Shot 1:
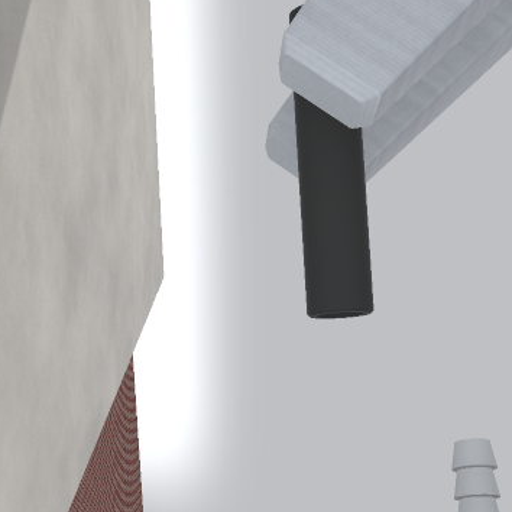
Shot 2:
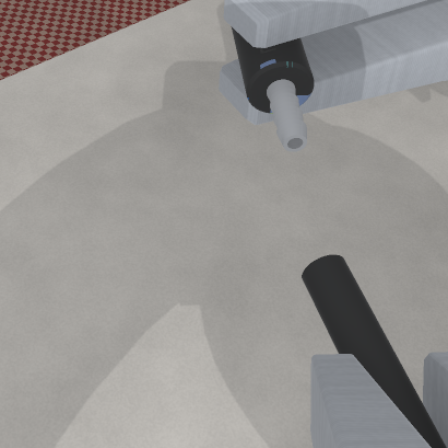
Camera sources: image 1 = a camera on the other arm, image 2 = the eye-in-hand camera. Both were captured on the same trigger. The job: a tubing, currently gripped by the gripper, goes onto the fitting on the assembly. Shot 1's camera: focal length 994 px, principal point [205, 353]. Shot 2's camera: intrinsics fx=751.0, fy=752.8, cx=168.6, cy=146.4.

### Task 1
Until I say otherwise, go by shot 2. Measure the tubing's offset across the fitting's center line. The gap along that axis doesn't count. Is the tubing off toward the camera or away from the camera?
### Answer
away from the camera
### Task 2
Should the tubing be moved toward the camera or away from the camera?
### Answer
toward the camera
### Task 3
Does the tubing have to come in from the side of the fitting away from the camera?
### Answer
Yes
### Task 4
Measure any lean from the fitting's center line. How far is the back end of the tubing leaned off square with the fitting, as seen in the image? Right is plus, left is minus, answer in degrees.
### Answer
11.3°
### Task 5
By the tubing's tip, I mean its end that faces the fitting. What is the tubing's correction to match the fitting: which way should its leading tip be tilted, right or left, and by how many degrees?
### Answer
Right, 11.3 degrees
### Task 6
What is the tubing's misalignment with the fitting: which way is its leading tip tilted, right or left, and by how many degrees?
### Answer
Left, 11.3 degrees
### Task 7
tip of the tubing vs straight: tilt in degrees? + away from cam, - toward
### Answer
-6.6°
